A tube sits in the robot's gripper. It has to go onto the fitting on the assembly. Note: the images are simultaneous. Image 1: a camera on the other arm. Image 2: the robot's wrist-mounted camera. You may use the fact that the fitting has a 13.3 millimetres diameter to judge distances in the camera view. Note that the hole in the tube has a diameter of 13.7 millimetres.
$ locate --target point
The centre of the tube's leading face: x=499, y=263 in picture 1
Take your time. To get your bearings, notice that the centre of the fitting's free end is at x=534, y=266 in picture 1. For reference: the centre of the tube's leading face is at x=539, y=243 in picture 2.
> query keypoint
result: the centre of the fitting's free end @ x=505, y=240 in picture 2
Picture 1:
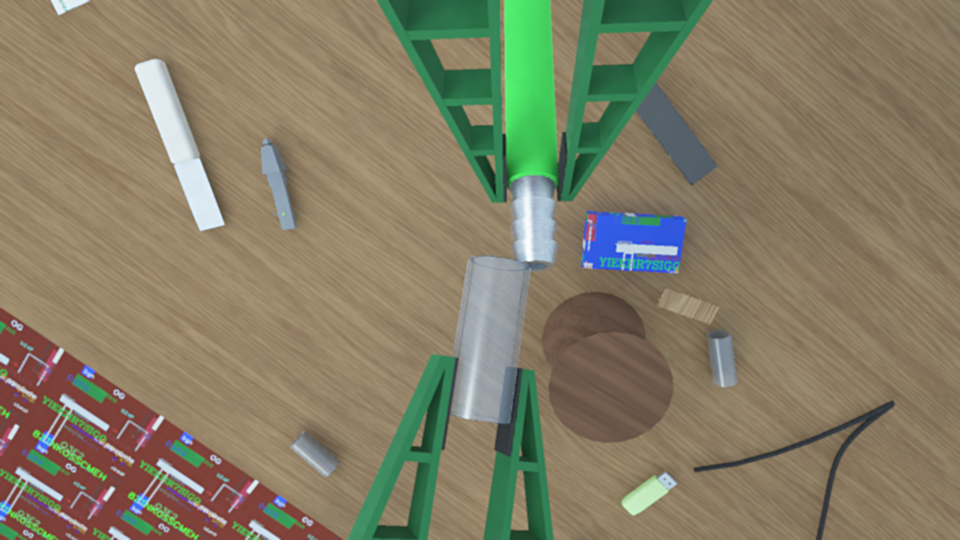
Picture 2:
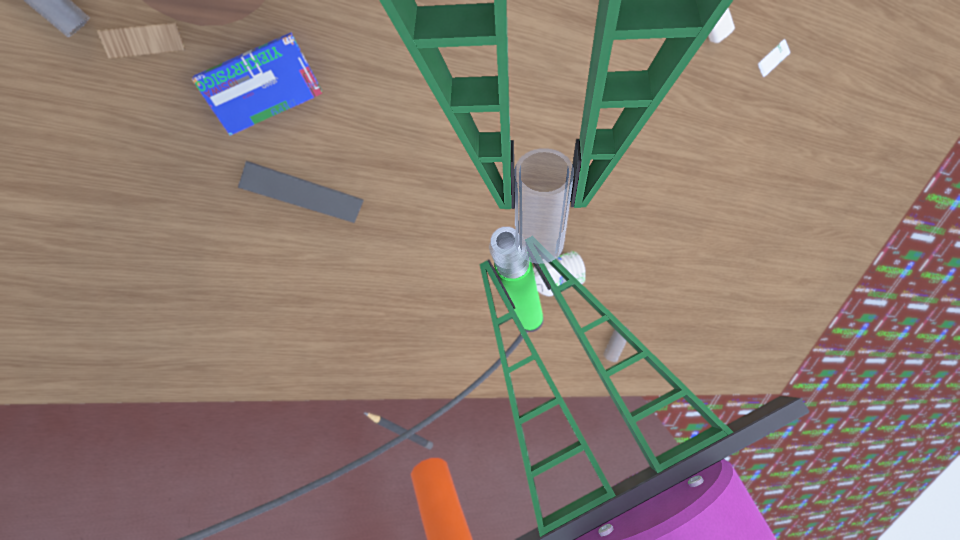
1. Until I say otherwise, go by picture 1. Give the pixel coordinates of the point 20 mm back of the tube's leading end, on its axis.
x=488, y=340

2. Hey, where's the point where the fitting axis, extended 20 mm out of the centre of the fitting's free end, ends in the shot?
x=536, y=338

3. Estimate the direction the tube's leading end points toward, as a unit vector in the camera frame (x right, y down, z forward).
[0.15, -0.97, 0.20]

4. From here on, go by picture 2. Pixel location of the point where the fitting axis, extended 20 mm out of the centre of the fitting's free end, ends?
x=498, y=217

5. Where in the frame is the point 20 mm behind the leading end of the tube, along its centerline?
x=541, y=210

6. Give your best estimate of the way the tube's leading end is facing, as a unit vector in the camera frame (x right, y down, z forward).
[0.07, 0.46, 0.89]

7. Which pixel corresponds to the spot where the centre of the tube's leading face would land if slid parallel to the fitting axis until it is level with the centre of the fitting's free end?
x=539, y=244

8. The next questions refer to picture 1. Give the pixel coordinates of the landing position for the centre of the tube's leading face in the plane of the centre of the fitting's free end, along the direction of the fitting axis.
x=499, y=257

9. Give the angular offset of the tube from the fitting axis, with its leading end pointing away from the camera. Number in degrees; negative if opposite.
-6

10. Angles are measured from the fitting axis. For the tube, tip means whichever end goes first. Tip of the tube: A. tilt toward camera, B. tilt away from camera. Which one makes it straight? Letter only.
B

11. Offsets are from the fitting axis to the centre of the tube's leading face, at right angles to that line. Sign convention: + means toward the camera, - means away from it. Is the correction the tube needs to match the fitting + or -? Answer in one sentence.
The correction is -.

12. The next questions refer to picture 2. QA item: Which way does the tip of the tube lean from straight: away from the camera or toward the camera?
The tip leans 8° toward the camera.

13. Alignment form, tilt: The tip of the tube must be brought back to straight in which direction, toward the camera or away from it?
The tip must be brought back 8° away from the camera.
